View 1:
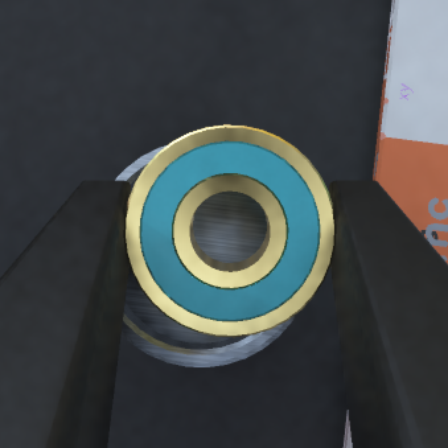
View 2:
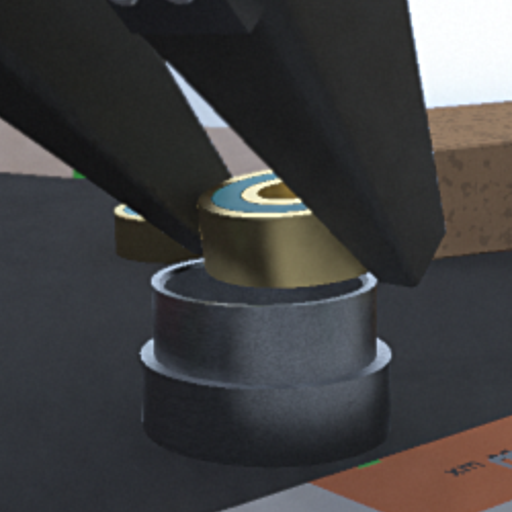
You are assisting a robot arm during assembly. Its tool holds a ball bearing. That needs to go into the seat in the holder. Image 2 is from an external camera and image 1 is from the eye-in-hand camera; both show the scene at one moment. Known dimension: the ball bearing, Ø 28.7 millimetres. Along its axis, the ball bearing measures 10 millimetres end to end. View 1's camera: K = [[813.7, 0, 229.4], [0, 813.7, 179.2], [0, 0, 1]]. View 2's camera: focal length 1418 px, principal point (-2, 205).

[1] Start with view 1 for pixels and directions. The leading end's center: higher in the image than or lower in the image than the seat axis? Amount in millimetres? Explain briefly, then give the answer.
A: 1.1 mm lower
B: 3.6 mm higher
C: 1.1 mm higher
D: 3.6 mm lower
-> Leading end at (229, 225), seat at (200, 250)
Gap along the axis ≈ 3.5 mm
Pushed straight in, it lands at (229, 227)
Its miss has a component of 23.9 px toward the top of the picture
Scale that way ≈ 6.63 px/mm
Offset = 23.9 / 6.63 = 3.6 mm
=> B
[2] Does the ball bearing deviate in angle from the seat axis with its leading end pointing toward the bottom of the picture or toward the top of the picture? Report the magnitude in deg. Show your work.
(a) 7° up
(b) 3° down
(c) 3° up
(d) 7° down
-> Leading end at (229, 225)
10 mm back along its center line: (229, 231)
If it were straight, that would be at (231, 222)
The difference has a component of 8.8 px toward the bottom of the picture
At about 7.41 px/mm, that's 8.8 / 7.41 = 1.2 mm
Its back end leans asin(1.2 / 10) = 7° that way, so its leading end points toward the top of the picture
=> a
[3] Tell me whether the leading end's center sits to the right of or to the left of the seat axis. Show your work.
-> Leading end at (229, 225), seat at (200, 250)
Gap along the axis ≈ 3.5 mm
Pushed straight in, it lands at (229, 227)
Its miss has a component of 29.4 px to the right
Scale that way ≈ 6.61 px/mm
Offset = 29.4 / 6.61 = 4.4 mm
=> Right
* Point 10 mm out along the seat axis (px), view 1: (198, 249)
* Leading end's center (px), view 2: (300, 256)
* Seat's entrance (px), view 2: (262, 278)
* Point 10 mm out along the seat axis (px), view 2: (261, 213)
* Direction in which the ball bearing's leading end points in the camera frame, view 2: [0.15, 0.96, 0.24]
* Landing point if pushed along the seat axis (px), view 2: (301, 278)
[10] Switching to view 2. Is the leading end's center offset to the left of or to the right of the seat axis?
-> Right
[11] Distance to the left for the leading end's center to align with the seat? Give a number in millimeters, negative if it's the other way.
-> +5.7
